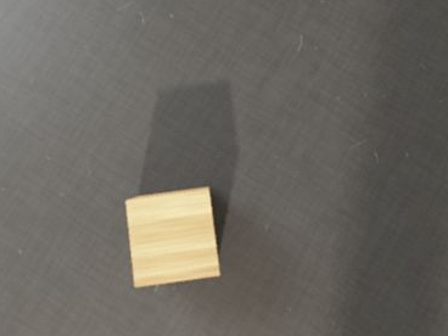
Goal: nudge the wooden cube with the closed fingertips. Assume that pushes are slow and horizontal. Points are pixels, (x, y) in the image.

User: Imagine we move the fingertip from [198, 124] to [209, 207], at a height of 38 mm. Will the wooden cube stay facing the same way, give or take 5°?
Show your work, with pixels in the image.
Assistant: In the image, it goes mostly down.
The center of mass is at [175, 232].
The push's line passes right of the center of mass.
Pushing down, right of the center of mass, turns it clockwise.
Answer: No.
